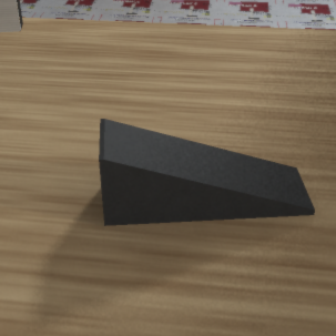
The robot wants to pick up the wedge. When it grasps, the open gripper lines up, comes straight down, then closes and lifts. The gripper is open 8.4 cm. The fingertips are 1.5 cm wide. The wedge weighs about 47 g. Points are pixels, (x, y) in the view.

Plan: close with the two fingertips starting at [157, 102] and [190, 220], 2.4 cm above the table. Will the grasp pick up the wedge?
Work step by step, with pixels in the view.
Way in: clear.
The fingers overlap it by 0.4 cm from their tips.
Width at the pads: 2.9 cm
Once gripped, the pads press on it about 10° from head-on.
Weight: about 47 g
Center of mass: [177, 178], 0.5 cm horizontally from the middle of where it's gripped
The pads can hold that.
Answer: Yes.
